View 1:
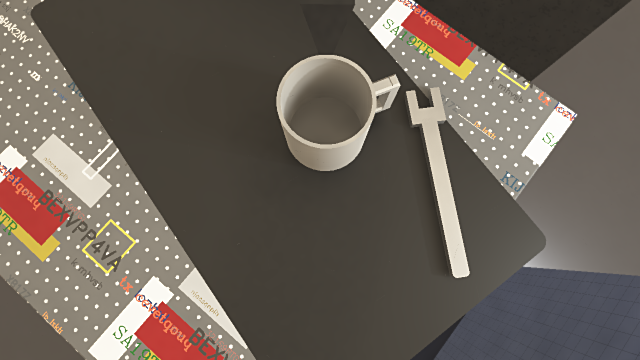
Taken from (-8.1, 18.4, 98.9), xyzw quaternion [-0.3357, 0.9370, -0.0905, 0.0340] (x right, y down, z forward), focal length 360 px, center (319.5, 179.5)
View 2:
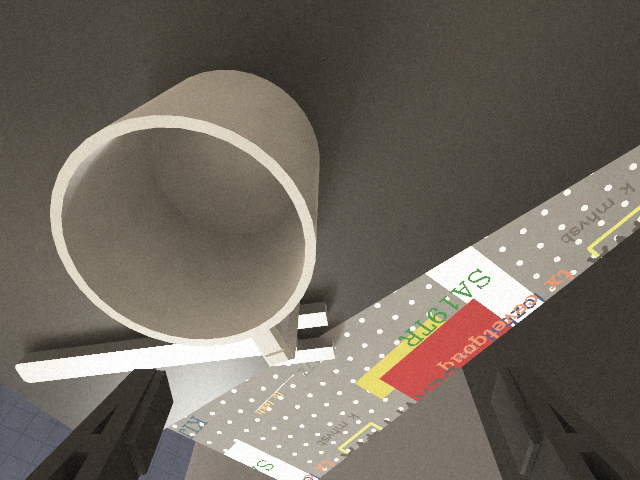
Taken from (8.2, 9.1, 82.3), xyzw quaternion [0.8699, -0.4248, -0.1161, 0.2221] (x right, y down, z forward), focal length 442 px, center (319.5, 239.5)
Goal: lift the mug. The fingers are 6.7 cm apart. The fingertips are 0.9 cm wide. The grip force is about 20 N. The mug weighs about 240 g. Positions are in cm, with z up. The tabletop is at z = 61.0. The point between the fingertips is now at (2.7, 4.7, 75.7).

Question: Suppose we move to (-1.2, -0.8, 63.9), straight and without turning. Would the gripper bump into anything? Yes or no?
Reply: Yes

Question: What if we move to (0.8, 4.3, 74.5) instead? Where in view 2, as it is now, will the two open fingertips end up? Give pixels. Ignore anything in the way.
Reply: (163, 397) and (429, 396)

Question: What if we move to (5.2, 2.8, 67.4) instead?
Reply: (319, 192) and (505, 190)

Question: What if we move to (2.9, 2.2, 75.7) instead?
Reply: (274, 429) and (576, 428)

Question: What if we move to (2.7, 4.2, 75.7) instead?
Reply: (192, 396) and (510, 395)

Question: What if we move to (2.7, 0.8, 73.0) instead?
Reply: (319, 371) and (554, 370)

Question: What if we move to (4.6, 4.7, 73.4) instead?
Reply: (238, 265) and (520, 262)
